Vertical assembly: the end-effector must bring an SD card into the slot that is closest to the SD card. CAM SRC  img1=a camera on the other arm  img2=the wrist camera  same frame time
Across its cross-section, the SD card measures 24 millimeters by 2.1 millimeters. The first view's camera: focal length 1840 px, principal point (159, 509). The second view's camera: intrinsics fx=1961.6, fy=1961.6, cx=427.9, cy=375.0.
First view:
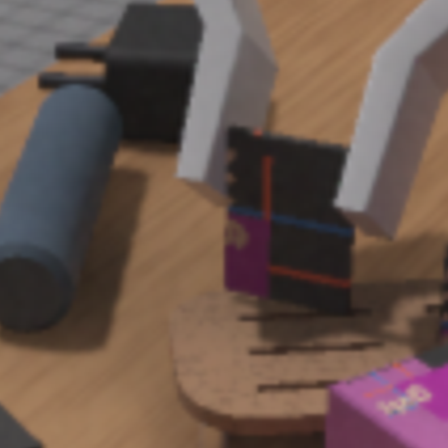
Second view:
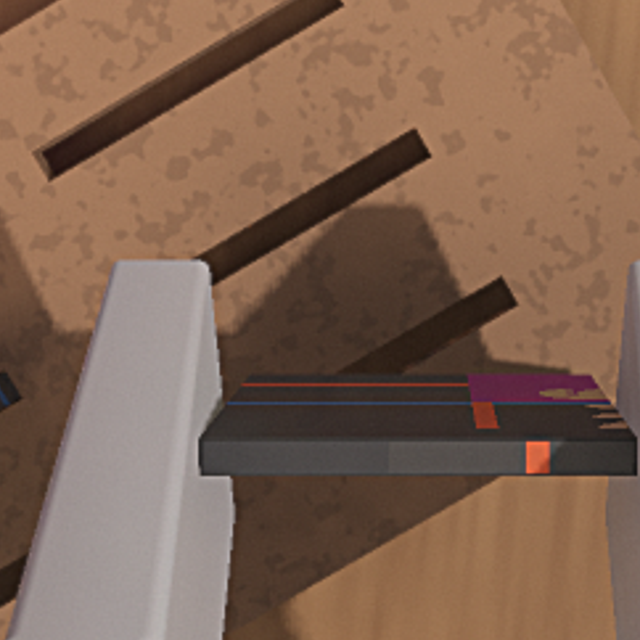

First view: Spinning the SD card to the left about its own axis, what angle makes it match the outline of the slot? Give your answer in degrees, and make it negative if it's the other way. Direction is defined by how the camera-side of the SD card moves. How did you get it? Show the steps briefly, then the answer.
Across its leading end, its midline runs from (226, 287) to (348, 313)
Matched to the slot, that would run from (221, 304) to (351, 297)
So it's rolled about 30° to the left
So: -30

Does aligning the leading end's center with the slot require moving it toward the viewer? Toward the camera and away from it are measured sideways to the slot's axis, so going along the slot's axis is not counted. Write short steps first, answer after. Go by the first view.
Leading end at (286, 300), slot at (305, 315)
Gap along the axis ≈ 1.7 mm
Pushed straight in, it lands at (286, 309)
Its miss has a component of 5.6 px away from the viewer
Scale that way ≈ 2.67 px/mm
Offset = 5.6 / 2.67 = 2.1 mm
So: Yes
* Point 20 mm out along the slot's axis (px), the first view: (309, 215)
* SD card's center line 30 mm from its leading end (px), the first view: (291, 148)
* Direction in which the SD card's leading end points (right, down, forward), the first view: [0.01, 0.82, 0.58]
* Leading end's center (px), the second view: (420, 388)
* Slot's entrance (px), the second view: (363, 376)
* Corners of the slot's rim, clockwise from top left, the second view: (209, 446), (501, 275), (519, 305), (226, 475)
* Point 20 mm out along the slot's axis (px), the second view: (353, 412)
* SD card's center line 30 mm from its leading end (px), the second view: (418, 451)
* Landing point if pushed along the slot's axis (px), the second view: (420, 385)

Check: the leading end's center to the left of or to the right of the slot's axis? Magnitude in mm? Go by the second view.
Right, 4.1 mm

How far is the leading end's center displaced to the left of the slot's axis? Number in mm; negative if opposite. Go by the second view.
-4.1
